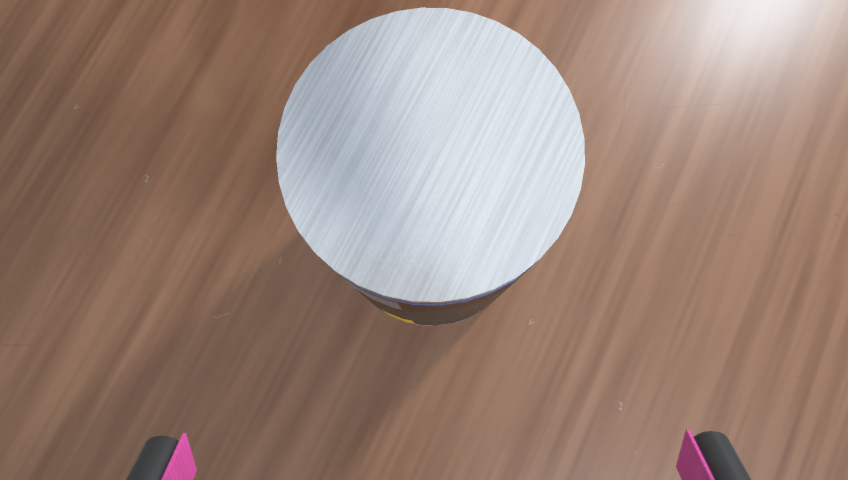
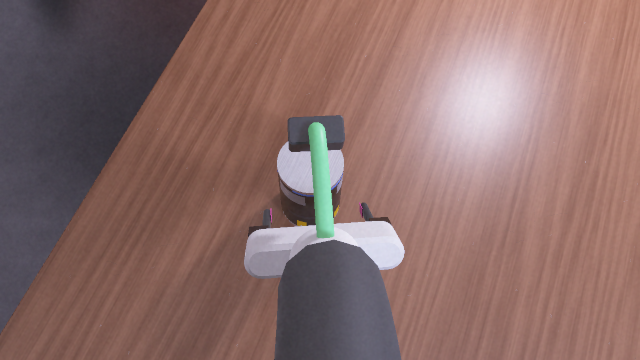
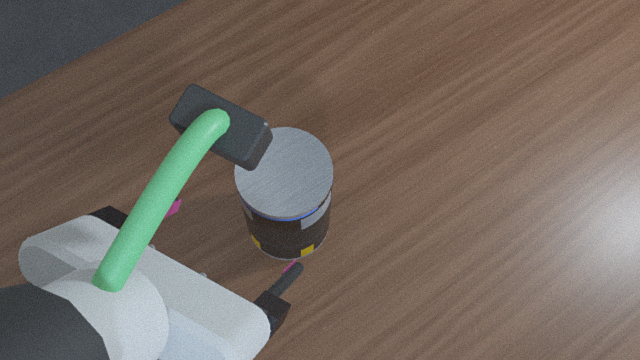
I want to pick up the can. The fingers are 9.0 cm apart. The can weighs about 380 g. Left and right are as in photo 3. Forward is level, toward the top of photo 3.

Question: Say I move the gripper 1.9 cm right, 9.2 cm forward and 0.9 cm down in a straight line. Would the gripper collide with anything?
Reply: No.
